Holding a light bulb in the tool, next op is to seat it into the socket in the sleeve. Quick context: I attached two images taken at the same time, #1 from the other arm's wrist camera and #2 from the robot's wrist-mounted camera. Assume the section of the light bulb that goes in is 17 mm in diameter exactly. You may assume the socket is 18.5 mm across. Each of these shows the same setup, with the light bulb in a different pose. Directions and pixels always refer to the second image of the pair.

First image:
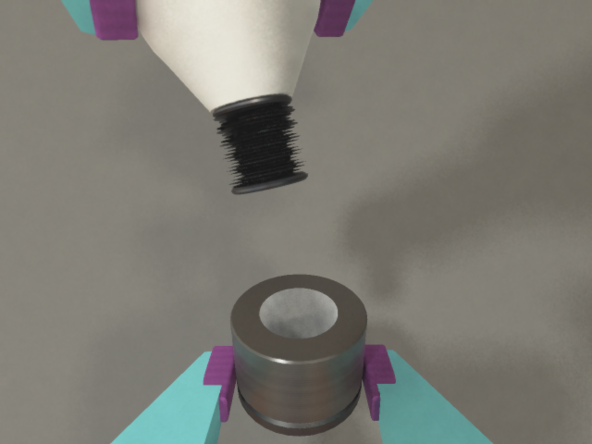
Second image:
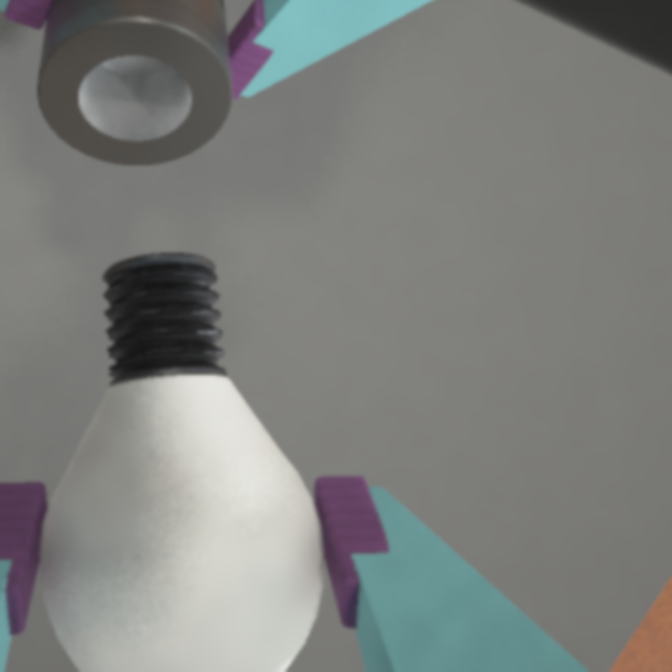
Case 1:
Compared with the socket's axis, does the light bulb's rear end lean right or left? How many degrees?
4 degrees right

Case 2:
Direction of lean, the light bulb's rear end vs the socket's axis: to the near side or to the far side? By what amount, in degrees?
19 degrees to the far side

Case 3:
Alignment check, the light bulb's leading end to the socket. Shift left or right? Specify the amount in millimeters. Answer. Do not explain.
3.9 mm left

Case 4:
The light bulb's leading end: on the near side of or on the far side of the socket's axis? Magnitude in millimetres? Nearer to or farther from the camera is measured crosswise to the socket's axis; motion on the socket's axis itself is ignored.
5.2 mm to the far side
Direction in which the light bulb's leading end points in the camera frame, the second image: [-0.08, -0.94, 0.33]
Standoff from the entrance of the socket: 30.2 mm

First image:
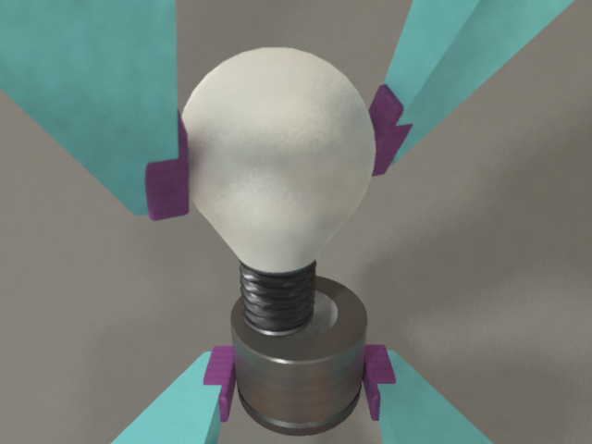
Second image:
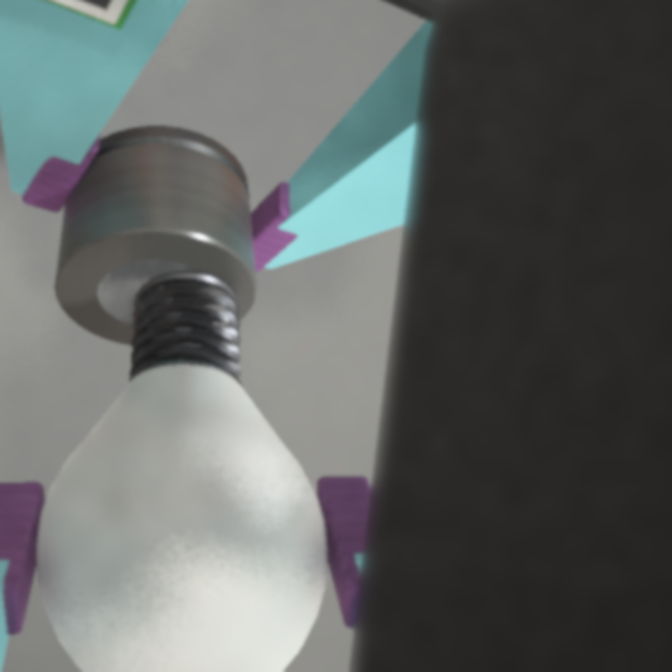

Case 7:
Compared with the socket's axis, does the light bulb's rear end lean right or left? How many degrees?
1 degree left

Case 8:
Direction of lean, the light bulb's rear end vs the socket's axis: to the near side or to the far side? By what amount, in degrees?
0 degrees

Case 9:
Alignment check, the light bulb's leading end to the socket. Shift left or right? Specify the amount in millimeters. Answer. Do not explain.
4.9 mm left

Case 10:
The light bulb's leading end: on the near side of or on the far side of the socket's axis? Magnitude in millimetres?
0.7 mm to the far side
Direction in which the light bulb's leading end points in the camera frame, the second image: [0.03, -0.76, 0.65]
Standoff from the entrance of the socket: 0.4 mm

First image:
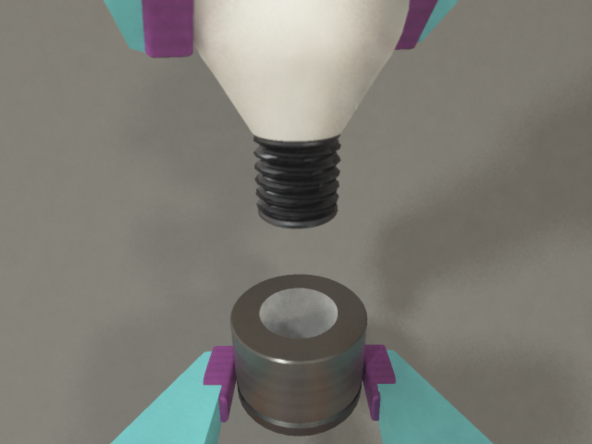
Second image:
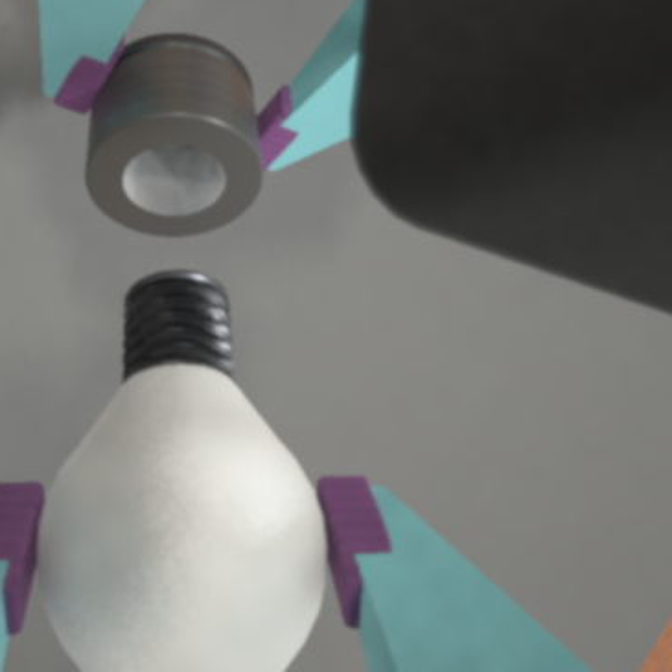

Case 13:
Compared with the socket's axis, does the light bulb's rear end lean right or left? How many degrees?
0 degrees

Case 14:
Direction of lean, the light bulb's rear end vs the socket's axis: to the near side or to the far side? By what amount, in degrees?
0 degrees

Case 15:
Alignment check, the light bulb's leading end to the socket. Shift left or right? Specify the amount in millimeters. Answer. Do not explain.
0.0 mm

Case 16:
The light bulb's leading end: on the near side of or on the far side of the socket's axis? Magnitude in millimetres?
0.0 mm
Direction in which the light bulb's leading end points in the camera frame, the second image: [-0.01, -0.77, 0.64]
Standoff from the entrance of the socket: 25.7 mm
